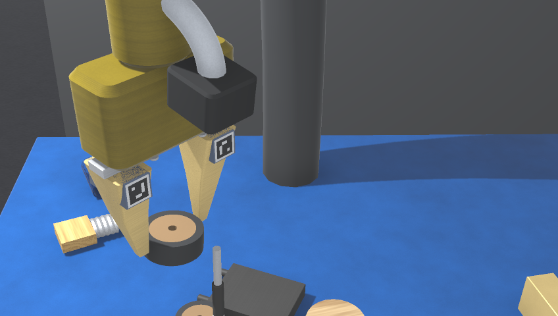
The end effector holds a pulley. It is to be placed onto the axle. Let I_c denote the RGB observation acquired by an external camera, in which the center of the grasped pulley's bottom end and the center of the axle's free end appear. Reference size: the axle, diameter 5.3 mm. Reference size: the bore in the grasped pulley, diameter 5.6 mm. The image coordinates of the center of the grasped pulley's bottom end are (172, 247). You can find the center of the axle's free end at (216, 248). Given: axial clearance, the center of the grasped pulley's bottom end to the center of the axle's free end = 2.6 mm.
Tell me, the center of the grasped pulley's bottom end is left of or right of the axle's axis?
Left
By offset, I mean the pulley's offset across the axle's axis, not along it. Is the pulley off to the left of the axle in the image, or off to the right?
It's off to the left.
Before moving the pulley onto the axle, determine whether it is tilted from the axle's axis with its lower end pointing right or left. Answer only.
Left
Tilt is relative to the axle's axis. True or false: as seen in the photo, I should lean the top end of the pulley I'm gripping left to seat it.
True
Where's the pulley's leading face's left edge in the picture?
(141, 248)
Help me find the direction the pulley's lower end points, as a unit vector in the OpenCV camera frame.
[-0.07, 0.86, 0.50]
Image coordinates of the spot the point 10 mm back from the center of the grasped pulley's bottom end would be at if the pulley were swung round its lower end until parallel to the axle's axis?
(171, 235)
